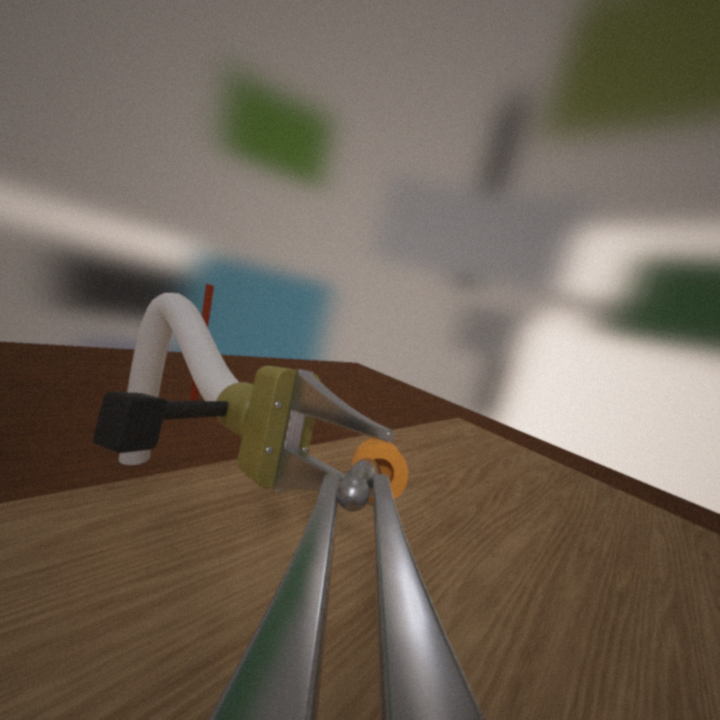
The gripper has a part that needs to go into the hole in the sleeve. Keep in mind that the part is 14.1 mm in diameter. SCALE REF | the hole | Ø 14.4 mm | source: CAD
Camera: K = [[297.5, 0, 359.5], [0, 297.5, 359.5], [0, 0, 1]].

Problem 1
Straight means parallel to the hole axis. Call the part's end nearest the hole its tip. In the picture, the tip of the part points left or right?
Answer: right
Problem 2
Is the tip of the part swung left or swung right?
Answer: It's swung right.
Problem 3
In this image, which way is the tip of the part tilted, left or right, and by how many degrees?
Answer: Right, 11 degrees
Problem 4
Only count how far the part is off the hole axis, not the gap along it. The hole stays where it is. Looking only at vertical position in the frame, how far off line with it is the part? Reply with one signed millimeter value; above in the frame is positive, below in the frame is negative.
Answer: +1.0 mm
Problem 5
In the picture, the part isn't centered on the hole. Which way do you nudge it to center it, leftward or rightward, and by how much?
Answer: Rightward, 6.3 mm
